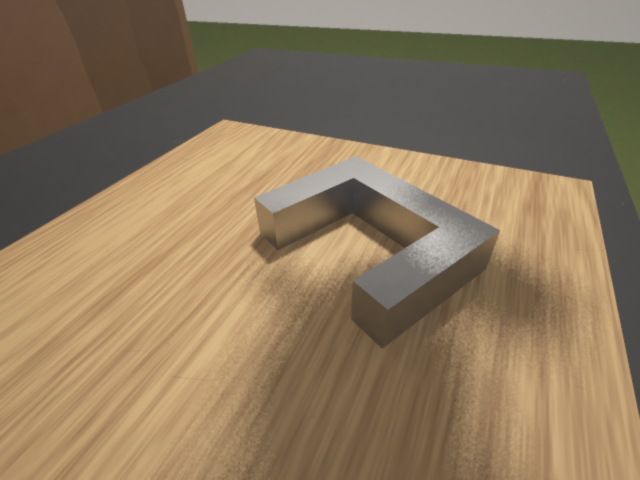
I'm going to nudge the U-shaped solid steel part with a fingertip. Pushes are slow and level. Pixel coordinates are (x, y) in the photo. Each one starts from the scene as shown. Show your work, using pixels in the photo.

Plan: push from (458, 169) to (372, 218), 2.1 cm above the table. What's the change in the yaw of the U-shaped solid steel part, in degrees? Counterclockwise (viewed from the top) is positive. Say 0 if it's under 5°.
Center of mass: (377, 226)
The line of the push goes through the center of mass.
That leaves almost no lever to turn it.
Answer: 0

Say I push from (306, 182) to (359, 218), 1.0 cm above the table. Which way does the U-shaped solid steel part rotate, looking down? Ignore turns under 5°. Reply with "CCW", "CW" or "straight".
Center of mass: (377, 226)
Looking along the push, its line passes 0.1 cm left of the center of mass.
That leaves almost no lever to turn it.
Answer: straight

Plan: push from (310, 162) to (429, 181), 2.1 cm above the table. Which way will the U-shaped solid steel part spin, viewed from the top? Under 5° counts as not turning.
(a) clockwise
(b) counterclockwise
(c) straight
Center of mass: (377, 226)
Looking along the push, its line passes 4.8 cm left of the center of mass.
Pushing on the left turns it clockwise.
Answer: a

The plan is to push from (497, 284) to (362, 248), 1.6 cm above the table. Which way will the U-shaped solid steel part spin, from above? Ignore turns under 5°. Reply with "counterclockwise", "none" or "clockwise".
Center of mass: (377, 226)
Looking along the push, its line passes 2.4 cm left of the center of mass.
Pushing on the left turns it clockwise.
Answer: clockwise

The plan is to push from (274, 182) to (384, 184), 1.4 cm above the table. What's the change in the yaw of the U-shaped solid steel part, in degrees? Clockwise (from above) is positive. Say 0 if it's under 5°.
Center of mass: (377, 226)
Looking along the push, its line passes 4.7 cm left of the center of mass.
Pushing on the left turns it clockwise.
Answer: 24

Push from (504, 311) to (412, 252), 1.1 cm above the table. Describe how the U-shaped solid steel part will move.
Center of mass: (377, 226)
The line of the push goes through the center of mass.
That leaves almost no lever to turn it.
Answer: It slides along with almost no turn.
